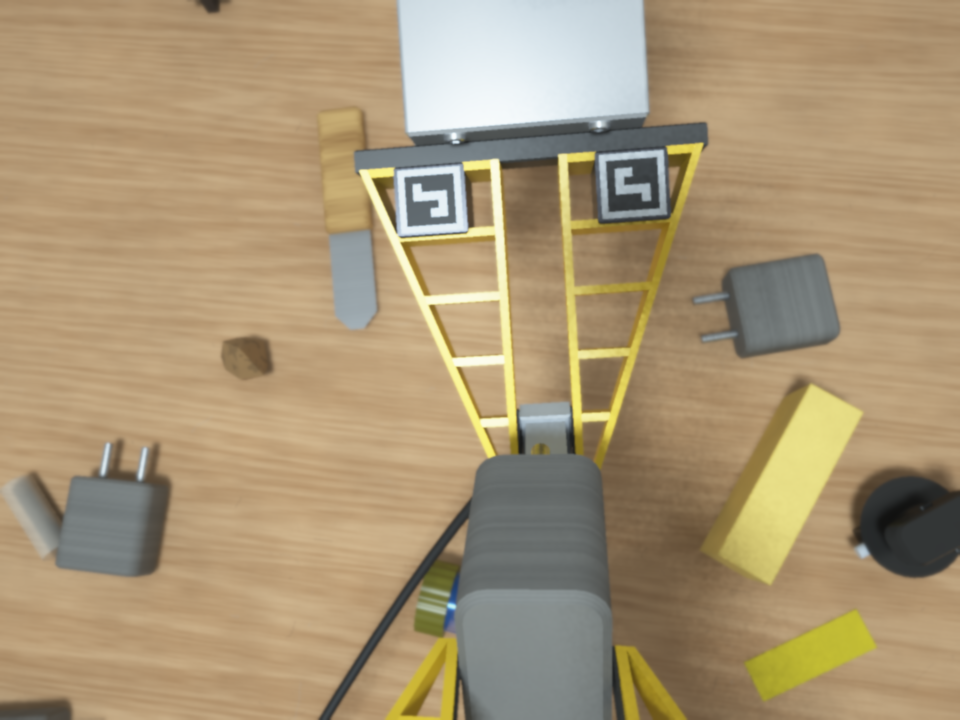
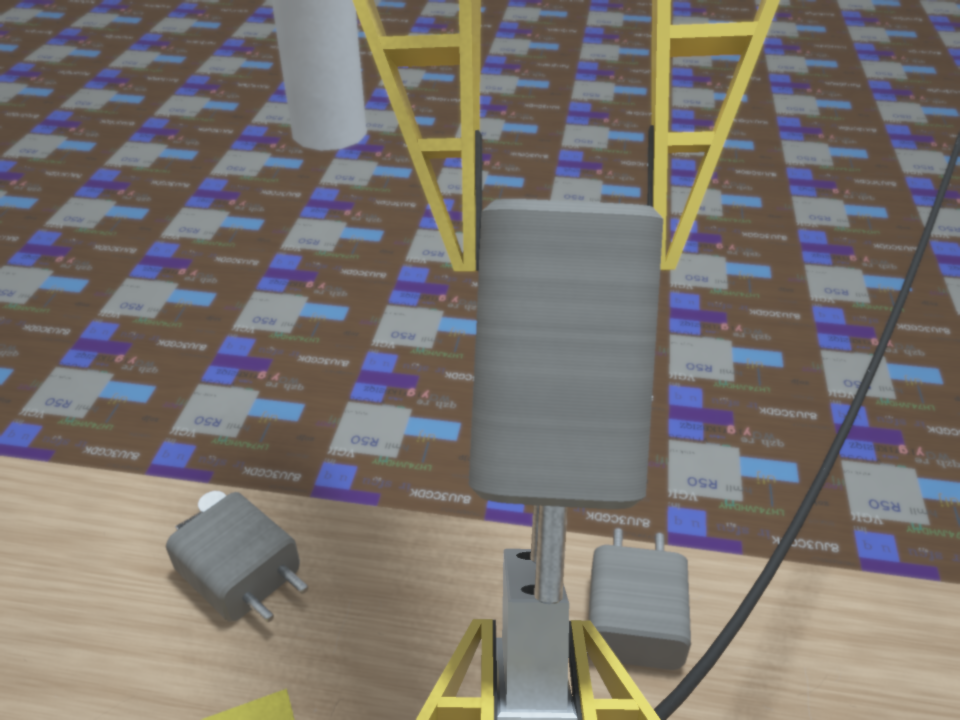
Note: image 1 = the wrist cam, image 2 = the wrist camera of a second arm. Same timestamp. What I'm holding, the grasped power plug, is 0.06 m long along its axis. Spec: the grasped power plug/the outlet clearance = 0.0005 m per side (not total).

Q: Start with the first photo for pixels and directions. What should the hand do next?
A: Swing the grasped power plug's tail end 2 deg right, pivoting on its tip. Shift the grasped power plug 1.6 mm right and 9.6 mm farther from the camera. Then slide it straight in.
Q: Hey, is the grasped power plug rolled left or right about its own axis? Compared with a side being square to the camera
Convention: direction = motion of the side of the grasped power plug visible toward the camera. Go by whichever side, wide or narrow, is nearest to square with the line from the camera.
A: left
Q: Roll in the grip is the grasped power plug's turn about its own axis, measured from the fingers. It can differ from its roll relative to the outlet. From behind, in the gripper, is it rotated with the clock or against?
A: against
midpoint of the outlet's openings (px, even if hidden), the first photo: (550, 513)
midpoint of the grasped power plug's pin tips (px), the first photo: (542, 484)
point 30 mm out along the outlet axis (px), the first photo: (553, 601)
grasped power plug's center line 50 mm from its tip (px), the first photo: (536, 643)
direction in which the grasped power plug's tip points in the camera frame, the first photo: [0.08, -0.45, 0.89]
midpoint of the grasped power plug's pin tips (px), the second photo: (545, 580)
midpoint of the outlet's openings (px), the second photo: (533, 571)
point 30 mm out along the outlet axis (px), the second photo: (536, 404)
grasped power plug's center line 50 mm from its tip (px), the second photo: (561, 278)
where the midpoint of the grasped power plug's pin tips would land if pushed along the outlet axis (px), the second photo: (545, 590)
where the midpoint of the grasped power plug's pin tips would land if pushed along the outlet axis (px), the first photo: (542, 480)
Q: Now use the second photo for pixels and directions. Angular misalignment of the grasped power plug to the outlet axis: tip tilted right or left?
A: left
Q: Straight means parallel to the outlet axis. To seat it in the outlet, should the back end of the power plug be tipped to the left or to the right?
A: left
